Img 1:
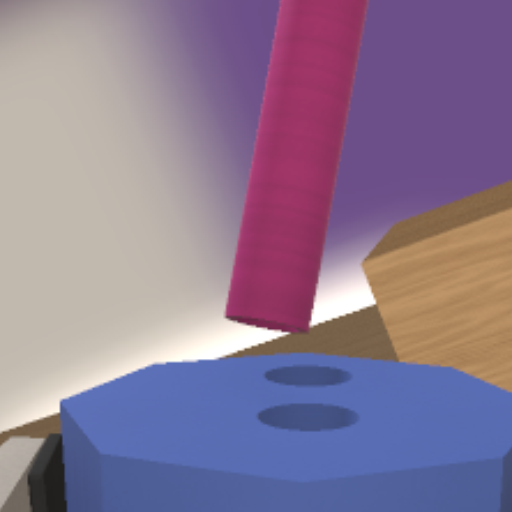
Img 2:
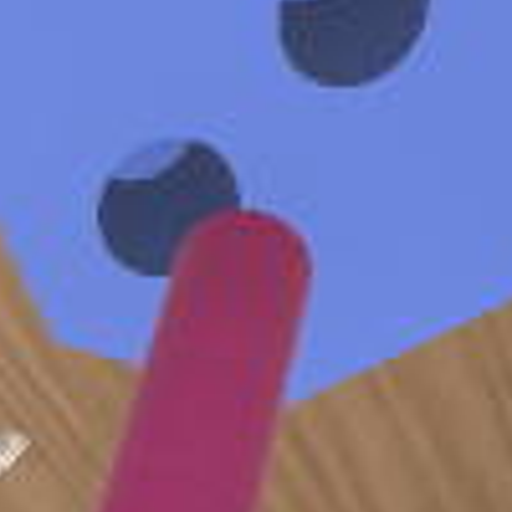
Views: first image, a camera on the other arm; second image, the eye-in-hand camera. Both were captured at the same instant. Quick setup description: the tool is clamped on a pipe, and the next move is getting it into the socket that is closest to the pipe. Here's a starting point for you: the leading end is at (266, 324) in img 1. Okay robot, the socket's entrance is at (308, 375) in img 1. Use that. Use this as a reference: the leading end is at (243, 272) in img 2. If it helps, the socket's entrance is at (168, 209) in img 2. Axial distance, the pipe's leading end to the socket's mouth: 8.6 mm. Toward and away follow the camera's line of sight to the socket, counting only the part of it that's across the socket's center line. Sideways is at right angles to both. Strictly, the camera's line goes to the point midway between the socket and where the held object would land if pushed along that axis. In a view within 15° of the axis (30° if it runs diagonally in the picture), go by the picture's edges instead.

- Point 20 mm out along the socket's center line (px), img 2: (202, 299)
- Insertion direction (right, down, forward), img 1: [-0.02, 0.95, 0.31]
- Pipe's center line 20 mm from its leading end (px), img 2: (212, 387)
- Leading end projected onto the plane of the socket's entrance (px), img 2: (228, 234)
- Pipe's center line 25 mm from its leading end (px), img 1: (294, 168)

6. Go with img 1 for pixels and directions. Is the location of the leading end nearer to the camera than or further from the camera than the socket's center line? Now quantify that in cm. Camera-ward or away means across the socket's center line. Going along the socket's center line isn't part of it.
Nearer, 0.19 cm

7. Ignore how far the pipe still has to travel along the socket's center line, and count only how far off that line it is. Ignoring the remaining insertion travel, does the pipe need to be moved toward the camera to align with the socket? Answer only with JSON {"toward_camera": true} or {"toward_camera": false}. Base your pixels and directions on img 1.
{"toward_camera": false}
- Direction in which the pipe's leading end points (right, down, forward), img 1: [-0.18, 0.98, 0.02]
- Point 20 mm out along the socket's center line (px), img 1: (309, 251)

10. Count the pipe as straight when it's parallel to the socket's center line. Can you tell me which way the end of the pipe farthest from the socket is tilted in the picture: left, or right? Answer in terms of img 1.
Right

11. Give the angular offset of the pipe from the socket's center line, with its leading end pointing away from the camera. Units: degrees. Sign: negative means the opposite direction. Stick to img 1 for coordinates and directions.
-17

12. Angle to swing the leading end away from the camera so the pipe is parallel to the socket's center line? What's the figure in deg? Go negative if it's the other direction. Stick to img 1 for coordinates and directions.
17

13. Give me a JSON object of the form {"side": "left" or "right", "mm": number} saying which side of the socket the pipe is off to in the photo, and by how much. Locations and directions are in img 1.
{"side": "left", "mm": 6.7}

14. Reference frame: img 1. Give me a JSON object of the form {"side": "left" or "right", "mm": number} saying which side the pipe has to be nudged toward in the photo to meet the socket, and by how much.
{"side": "right", "mm": 6.7}
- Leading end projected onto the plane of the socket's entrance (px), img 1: (266, 377)
